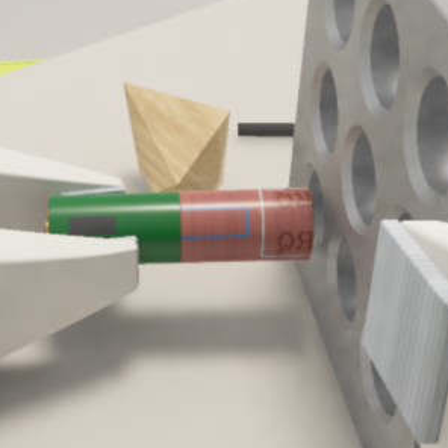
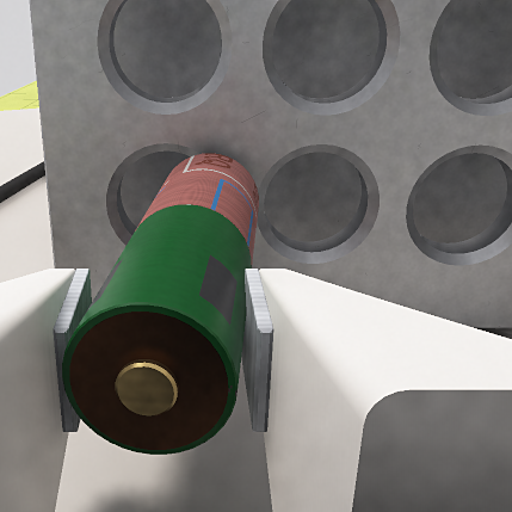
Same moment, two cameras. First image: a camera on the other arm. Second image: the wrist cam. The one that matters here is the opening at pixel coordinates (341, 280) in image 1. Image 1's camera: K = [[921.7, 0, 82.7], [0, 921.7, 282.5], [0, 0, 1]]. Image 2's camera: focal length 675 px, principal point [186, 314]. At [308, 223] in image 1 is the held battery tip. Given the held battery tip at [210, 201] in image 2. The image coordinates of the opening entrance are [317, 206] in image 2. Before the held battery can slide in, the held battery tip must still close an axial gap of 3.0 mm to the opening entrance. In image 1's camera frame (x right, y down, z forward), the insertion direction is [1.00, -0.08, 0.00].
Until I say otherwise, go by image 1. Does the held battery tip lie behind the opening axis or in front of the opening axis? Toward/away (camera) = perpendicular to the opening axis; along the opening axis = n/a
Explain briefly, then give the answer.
Image 1: leading end at [308, 223], opening at [341, 280]
Image 2: leading end at [210, 201], opening at [317, 206]
Let g be the gap along the axis, d the offset away from image 1's camera, and s the offset downward in image 1
s ≈ -14.5 mm
In image 1 it looks 6.7 mm out along the axis: 0.96 g + 0.27 d + 0.01 s = 6.7
In image 2 it looks -17.2 mm across the axis (right is positive): -0.98 d + 0.21 s = -17.2
Solving: g = 3.1 mm, d = 14.4 mm
Answer: Behind
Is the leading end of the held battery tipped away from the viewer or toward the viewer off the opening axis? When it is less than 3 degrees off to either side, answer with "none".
Toward
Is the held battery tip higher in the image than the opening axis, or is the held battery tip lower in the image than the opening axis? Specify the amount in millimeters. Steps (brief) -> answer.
Leading end at [308, 223], opening at [341, 280]
Gap along the axis ≈ 3.0 mm
Pushed straight in, it lands at [320, 222]
Its miss has a component of 59.7 px toward the top of the picture
Scale that way ≈ 4.1 px/mm
Offset = 59.7 / 4.1 = 14.6 mm
Answer: Higher, 14.6 mm
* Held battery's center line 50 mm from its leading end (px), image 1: [109, 229]
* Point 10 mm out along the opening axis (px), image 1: [298, 284]
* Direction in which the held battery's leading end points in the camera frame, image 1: [1.00, -0.03, -0.07]
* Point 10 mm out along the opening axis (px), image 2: [324, 222]
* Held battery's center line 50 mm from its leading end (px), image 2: [170, 319]
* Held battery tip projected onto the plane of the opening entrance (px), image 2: [210, 196]
